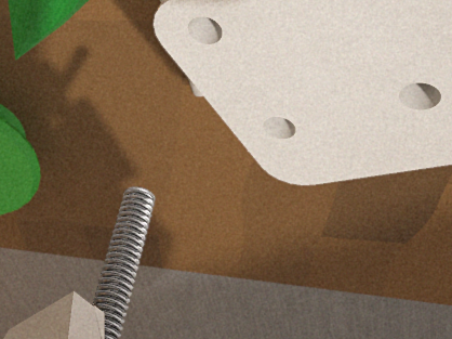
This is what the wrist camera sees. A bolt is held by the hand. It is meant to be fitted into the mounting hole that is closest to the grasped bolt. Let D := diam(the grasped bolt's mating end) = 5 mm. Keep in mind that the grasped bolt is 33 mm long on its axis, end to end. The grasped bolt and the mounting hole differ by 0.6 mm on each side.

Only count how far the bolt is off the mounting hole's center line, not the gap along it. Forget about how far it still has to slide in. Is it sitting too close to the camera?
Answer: No
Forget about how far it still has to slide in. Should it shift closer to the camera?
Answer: Yes
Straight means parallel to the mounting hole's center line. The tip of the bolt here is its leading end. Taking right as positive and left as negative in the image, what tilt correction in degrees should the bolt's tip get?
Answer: 6°
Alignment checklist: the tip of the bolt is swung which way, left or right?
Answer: left
